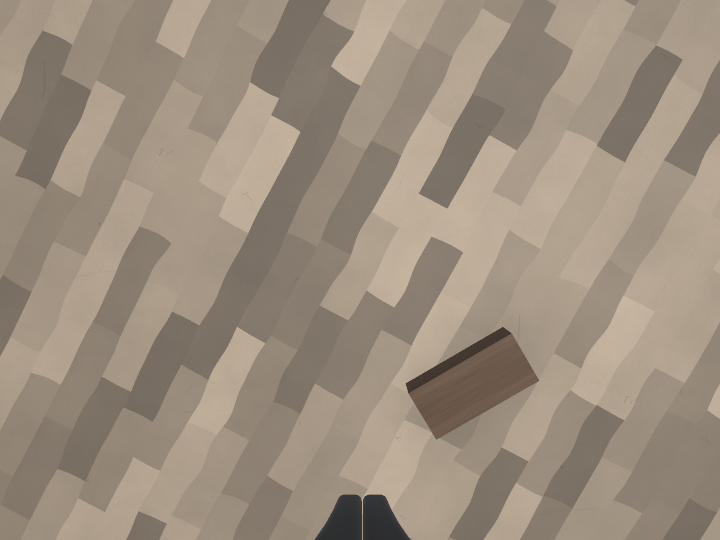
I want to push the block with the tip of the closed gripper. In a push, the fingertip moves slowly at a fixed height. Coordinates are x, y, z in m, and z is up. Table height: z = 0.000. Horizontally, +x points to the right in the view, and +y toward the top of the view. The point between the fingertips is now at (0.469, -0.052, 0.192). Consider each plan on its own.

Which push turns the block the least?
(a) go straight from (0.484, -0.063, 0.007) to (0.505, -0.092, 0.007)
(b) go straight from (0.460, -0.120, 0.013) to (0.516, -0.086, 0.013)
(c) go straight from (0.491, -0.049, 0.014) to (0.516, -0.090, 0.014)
(b)

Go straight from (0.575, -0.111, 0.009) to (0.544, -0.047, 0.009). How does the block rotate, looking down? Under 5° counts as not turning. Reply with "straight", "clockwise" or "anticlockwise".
anticlockwise

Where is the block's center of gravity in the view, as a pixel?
(470, 382)

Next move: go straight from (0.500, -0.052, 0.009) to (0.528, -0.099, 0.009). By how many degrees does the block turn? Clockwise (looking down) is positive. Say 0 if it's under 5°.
-56

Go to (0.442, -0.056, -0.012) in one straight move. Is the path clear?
No

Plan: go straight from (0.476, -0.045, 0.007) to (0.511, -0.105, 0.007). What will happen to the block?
It slides, and turns counterclockwise by about 45° (seen from above).

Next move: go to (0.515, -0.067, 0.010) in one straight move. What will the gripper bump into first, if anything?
The block

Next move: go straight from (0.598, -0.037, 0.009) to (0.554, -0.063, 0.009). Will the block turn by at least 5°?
No

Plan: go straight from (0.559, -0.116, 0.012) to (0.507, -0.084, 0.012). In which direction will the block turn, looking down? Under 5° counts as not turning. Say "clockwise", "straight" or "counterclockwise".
clockwise

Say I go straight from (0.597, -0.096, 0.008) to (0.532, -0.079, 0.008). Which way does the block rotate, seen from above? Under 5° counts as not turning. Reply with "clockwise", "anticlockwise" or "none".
anticlockwise

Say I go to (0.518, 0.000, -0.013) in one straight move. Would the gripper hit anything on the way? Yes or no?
Yes
